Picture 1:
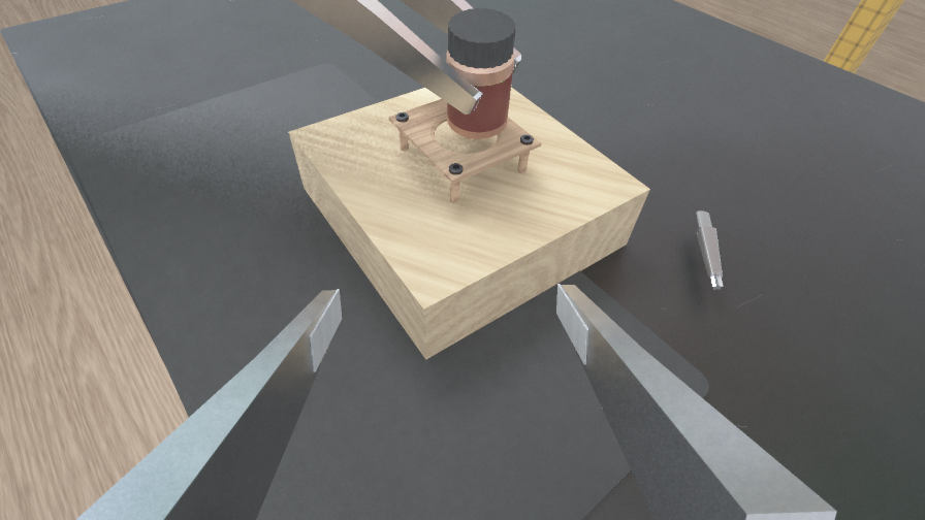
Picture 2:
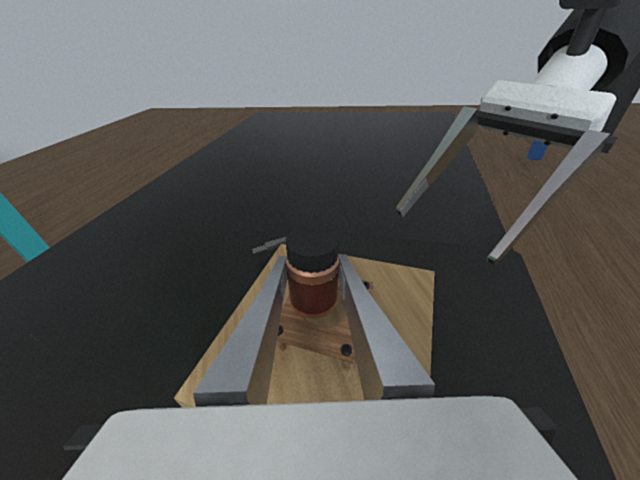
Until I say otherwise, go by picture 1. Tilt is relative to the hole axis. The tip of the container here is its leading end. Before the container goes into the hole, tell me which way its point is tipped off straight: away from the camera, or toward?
Away
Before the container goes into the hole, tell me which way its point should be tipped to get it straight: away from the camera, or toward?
Toward
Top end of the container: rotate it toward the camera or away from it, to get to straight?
Away
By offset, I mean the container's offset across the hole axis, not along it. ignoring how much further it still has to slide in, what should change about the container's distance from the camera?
make it closer
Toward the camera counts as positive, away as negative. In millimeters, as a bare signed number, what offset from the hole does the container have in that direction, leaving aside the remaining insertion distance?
-6.3
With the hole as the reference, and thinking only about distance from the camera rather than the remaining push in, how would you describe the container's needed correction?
Closer to the camera
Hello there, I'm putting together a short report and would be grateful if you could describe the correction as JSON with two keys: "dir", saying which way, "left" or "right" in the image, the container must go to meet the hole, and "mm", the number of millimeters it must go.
{"dir": "left", "mm": 5.6}
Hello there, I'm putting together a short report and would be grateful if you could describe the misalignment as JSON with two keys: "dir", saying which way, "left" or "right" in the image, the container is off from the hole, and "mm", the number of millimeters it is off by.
{"dir": "right", "mm": 5.6}
